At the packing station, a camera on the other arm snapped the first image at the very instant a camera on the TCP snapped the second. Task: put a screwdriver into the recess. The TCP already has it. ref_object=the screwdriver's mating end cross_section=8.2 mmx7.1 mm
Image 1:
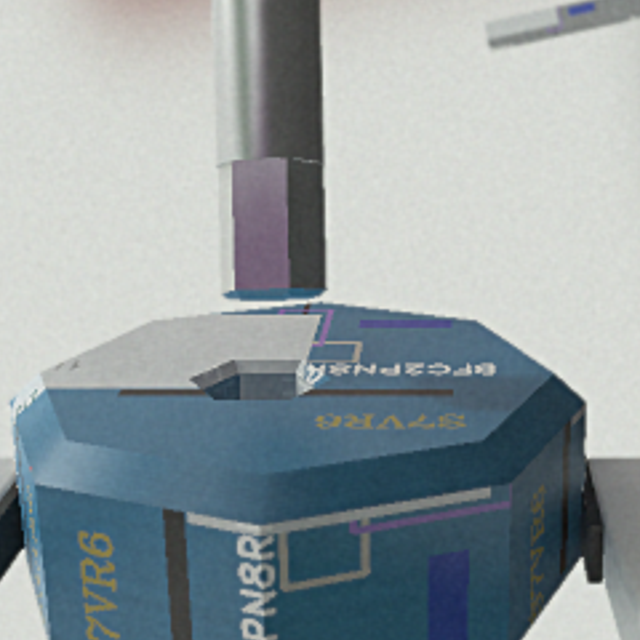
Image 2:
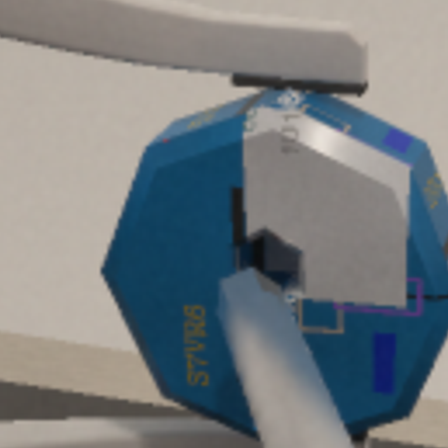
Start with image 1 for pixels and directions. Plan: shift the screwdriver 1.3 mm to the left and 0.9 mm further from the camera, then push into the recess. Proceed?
No. Tilt the screwdriver's rear end 19 deg nearer to the camera, pivoting on its leading end. Roll it 7 deg anticlockwise, as seen from its rear end. Then make that move, and guide it straight in.
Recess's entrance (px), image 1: (260, 378)
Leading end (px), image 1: (274, 298)
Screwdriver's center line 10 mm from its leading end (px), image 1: (270, 166)
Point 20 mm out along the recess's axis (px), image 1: (248, 120)
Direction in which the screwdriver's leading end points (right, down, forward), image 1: [0.03, 1.00, -0.03]
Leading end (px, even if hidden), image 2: (248, 298)
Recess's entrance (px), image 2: (266, 271)
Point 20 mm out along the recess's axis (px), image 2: (228, 324)
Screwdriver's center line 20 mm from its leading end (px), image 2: (269, 352)
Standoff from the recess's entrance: 6.7 mm
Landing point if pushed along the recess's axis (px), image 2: (260, 281)
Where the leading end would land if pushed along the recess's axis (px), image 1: (277, 382)
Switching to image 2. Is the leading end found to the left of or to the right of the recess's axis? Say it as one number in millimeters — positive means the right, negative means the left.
-0.9
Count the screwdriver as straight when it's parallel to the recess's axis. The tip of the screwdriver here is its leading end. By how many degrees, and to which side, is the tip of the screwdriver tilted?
19° to the left
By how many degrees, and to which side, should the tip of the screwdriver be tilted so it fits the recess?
19° to the right
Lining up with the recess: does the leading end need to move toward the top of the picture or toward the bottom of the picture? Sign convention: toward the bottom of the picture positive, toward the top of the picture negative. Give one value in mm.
-1.4
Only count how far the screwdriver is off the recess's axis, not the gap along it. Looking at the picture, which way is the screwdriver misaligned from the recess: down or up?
Down
